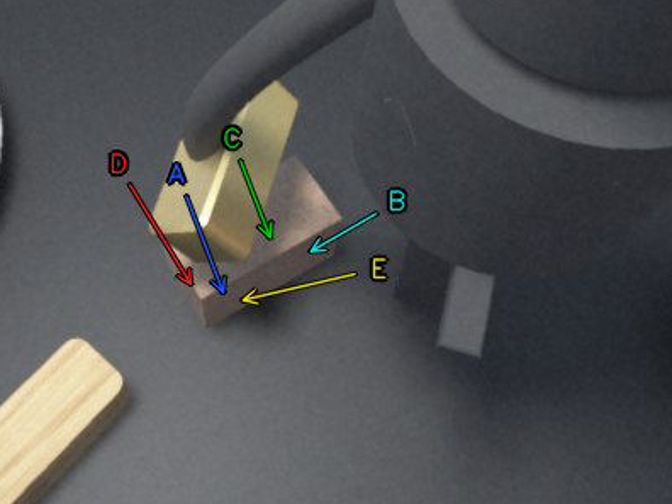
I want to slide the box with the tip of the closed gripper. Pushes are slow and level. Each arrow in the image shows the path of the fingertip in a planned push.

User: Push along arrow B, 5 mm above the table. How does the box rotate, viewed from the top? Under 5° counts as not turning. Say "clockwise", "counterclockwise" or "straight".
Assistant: clockwise
